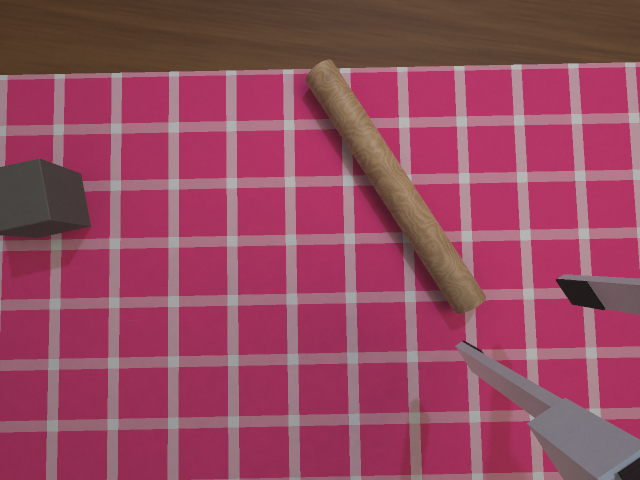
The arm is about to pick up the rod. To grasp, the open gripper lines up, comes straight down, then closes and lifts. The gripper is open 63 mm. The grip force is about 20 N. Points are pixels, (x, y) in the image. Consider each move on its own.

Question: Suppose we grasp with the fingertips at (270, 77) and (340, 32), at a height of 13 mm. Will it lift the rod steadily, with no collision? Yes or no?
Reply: No

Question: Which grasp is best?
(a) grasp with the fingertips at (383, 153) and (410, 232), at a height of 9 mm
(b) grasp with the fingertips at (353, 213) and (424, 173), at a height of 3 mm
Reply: (b)

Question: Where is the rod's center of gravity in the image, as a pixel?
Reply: (393, 186)

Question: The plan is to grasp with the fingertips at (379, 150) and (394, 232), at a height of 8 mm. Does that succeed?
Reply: No.

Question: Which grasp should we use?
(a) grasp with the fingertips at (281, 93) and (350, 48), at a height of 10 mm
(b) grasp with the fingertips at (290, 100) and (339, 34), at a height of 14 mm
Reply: (a)

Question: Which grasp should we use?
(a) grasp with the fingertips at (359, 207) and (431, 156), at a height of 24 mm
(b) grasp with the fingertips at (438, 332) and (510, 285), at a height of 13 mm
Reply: (b)

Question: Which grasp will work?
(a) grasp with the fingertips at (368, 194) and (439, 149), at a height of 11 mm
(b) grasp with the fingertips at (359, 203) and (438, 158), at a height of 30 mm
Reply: (a)

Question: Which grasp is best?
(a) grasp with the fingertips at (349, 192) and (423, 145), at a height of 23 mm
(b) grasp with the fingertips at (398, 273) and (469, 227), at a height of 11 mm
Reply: (b)
